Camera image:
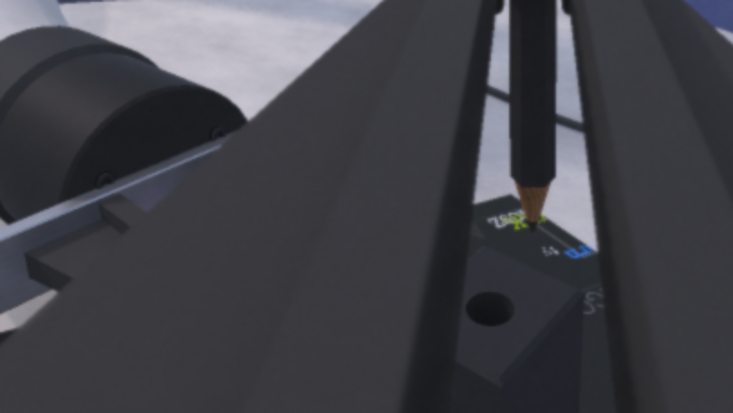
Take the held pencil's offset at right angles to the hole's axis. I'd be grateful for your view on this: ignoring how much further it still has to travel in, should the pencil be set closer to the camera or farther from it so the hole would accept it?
farther
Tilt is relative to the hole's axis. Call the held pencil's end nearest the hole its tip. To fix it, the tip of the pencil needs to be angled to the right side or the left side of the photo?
It needs to be angled to the left side.
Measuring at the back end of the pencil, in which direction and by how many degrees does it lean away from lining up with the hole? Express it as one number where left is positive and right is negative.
+2°
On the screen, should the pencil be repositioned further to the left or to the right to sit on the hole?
It should be repositioned further to the left.
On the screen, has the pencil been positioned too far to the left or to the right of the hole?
It has been positioned too far to the right.
